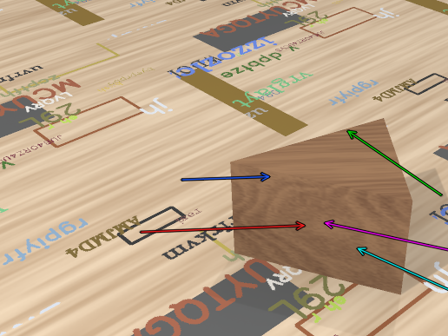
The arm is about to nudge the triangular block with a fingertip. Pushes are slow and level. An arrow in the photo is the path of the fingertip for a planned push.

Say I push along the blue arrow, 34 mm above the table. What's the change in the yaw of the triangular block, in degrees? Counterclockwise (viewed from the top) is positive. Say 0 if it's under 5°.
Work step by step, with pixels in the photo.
The push goes from (182, 179) to (268, 176).
In the photo, it goes mostly right.
The center of mass is at (339, 205). Projected to the push's height, it's at (341, 174).
The push's line passes through the center of mass.
Pushing right, through the center of mass, slides it with almost no turn.
Answer: 0
